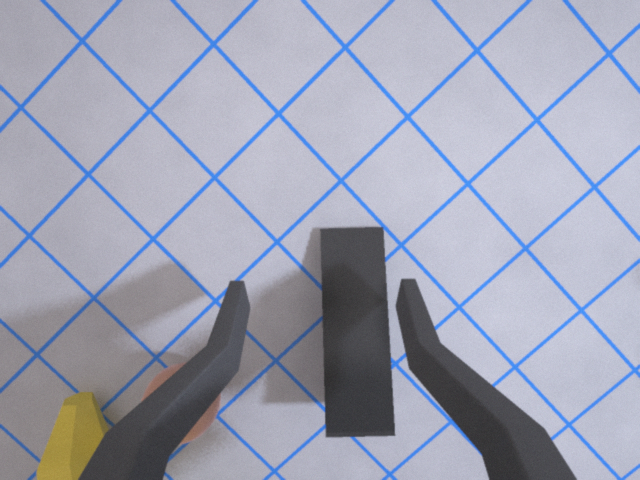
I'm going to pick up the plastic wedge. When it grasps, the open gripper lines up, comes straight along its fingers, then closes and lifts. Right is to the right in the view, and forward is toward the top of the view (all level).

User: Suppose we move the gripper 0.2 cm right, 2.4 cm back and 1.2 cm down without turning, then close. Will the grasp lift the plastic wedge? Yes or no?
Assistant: Yes

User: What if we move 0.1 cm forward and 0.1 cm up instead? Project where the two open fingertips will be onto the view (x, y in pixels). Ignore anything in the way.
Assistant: (246, 293) and (398, 291)

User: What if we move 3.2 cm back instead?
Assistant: (249, 375) and (395, 374)
